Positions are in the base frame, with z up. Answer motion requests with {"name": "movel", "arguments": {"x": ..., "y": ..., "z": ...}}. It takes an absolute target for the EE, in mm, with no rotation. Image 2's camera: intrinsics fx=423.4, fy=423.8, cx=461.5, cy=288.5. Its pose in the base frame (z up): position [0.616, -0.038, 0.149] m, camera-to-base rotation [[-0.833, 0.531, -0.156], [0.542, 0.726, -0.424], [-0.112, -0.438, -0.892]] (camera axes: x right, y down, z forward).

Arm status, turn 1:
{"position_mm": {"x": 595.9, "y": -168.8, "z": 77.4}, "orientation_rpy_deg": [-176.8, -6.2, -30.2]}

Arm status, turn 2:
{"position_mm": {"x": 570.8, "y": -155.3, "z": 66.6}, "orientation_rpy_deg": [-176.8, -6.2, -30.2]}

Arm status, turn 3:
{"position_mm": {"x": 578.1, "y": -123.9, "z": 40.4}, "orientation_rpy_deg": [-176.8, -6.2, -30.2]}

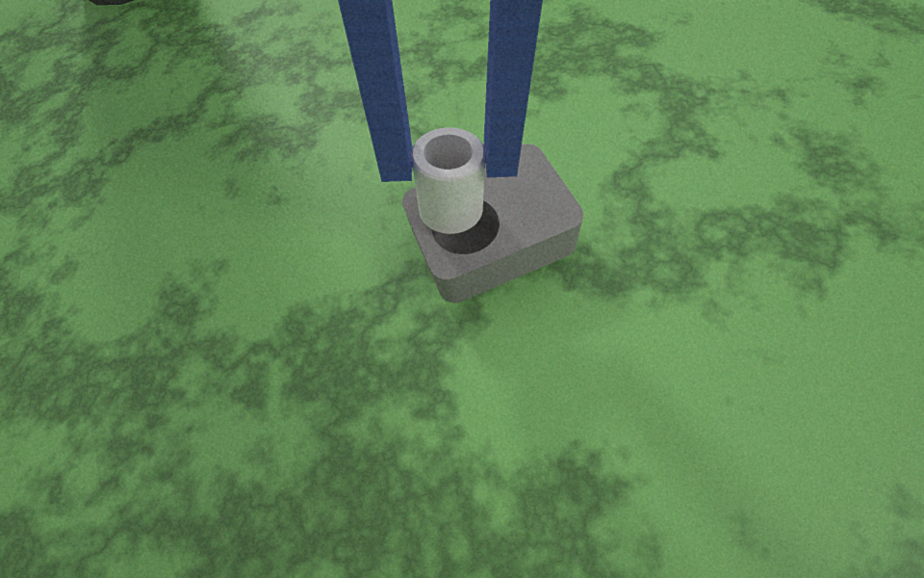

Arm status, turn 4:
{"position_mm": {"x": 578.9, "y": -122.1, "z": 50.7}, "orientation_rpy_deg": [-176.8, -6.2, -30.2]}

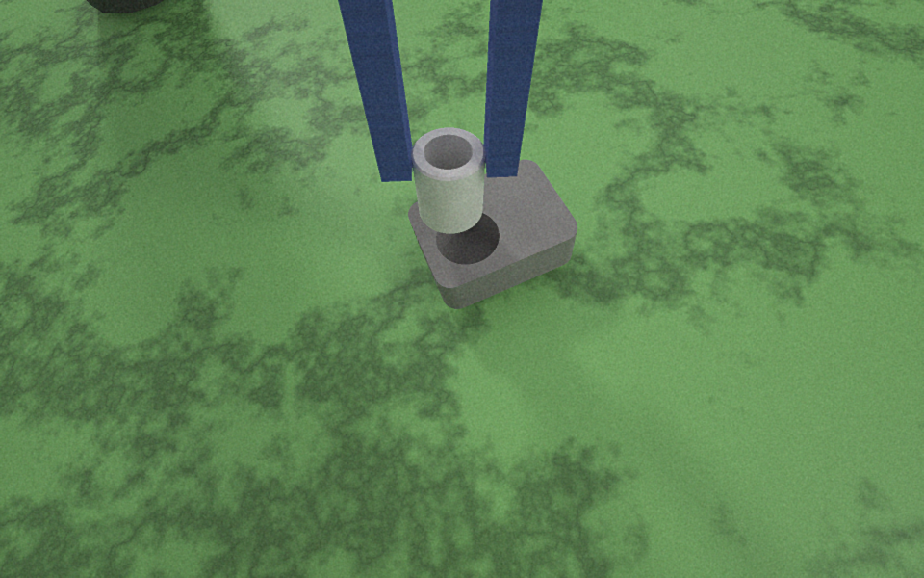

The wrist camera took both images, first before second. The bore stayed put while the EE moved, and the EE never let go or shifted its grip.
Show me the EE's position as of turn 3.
{"x": 578.1, "y": -123.9, "z": 40.4}

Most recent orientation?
[-176.8, -6.2, -30.2]
